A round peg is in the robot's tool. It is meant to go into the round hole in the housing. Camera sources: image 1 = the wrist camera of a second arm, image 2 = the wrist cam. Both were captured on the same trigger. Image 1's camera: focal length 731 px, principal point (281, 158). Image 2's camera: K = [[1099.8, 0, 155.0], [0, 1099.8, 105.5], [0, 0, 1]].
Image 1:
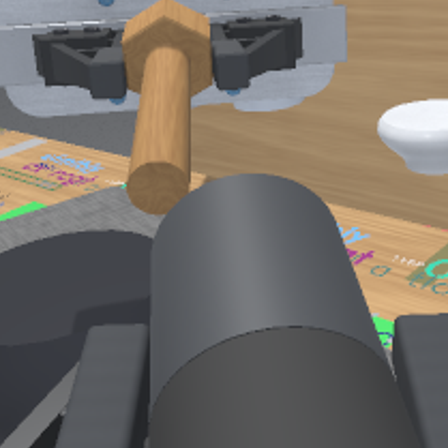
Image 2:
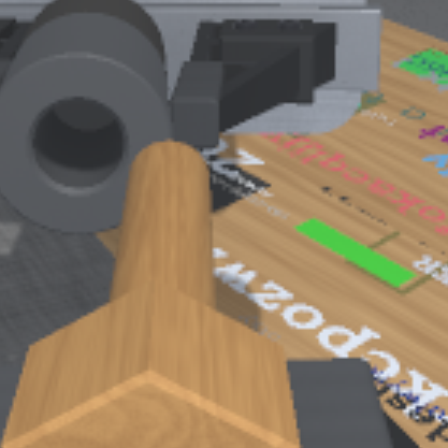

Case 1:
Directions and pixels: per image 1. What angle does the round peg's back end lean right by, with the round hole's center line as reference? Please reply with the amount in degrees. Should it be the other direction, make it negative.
2
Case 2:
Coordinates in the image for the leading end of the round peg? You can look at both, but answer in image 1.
(158, 188)
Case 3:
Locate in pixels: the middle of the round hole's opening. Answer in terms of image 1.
(247, 253)
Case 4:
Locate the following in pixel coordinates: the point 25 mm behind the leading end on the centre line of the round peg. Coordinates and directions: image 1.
(163, 119)
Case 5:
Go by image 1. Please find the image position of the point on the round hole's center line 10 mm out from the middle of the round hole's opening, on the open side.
(240, 213)
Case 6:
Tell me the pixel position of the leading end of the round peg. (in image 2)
(169, 179)
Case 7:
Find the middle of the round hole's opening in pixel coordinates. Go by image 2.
(78, 146)
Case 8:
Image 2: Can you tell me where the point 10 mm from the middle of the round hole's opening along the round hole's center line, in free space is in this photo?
(73, 170)
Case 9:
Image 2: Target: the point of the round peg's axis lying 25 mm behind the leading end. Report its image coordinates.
(164, 262)
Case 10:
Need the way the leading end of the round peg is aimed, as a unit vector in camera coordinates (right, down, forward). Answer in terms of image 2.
[0.03, -0.27, 0.96]
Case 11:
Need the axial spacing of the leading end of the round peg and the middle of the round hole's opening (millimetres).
17.6
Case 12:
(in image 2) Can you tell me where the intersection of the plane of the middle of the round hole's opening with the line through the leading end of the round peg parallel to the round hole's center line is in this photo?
(165, 137)
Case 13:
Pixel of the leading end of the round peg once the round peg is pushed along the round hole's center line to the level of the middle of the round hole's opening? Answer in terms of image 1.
(158, 255)
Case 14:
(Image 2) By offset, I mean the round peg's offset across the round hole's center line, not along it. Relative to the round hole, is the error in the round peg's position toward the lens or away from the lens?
Toward the lens
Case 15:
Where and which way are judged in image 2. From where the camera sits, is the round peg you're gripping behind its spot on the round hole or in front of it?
In front
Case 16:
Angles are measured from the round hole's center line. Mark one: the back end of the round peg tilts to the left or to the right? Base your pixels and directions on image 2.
left
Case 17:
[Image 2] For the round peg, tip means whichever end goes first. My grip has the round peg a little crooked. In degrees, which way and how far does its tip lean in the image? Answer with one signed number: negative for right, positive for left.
-2°
